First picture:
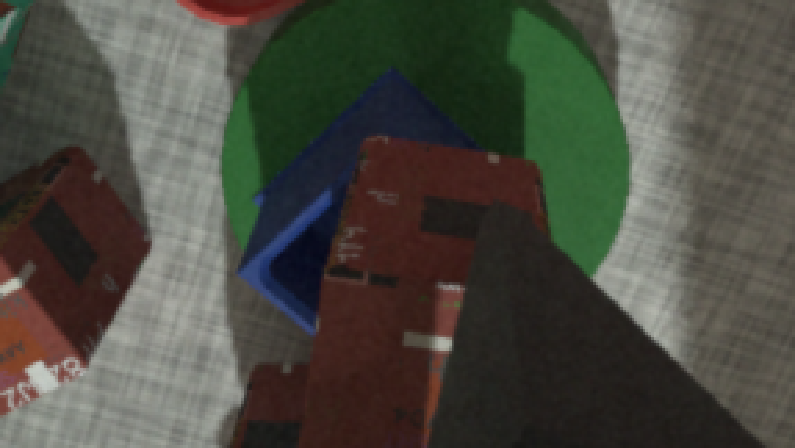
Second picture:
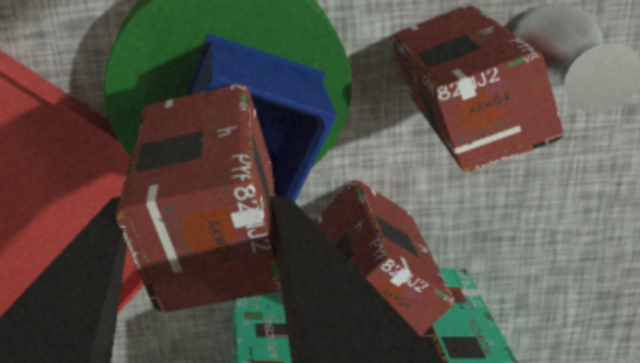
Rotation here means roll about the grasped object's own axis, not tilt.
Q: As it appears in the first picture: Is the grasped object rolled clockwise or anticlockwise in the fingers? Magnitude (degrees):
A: Anticlockwise, 16.4°

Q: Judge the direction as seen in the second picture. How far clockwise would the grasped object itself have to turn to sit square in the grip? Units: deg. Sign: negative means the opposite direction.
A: +16.4

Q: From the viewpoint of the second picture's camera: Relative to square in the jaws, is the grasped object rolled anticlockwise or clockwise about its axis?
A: Anticlockwise
